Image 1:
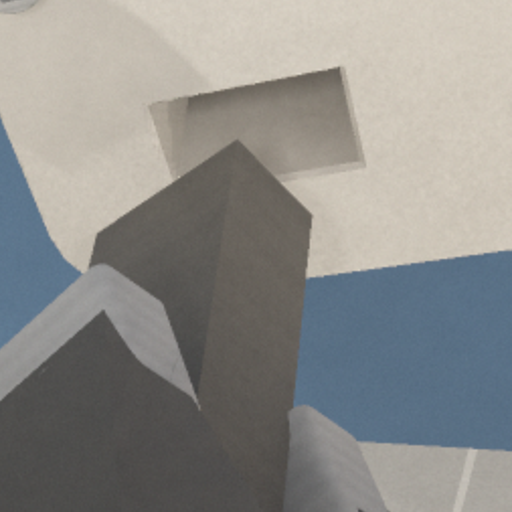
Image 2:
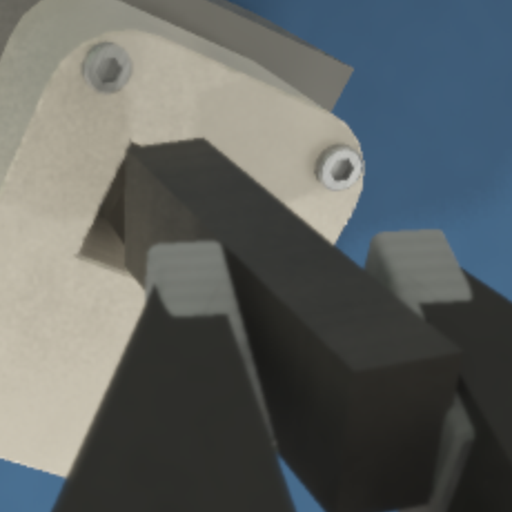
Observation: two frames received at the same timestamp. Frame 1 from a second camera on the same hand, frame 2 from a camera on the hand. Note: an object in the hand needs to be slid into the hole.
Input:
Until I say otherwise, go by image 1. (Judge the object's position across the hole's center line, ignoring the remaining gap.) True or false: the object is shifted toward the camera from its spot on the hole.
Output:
False

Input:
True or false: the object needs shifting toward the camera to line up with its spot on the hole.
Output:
True

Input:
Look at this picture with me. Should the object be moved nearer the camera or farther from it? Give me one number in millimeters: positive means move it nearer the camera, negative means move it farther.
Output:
+2.4 mm

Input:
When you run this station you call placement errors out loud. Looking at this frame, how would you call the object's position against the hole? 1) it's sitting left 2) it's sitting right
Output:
1

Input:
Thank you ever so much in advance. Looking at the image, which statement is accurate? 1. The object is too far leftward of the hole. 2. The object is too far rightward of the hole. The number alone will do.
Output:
1

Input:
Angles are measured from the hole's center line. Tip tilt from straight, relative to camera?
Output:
6.5° away from the camera.

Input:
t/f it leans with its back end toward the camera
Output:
true

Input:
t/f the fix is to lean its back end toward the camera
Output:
false

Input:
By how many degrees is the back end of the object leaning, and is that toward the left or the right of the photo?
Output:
1.7°, toward the left.

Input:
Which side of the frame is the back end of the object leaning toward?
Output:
Left

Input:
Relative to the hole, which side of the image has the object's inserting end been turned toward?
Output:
Right

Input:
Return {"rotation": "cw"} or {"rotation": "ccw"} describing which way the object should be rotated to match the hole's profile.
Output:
{"rotation": "cw"}
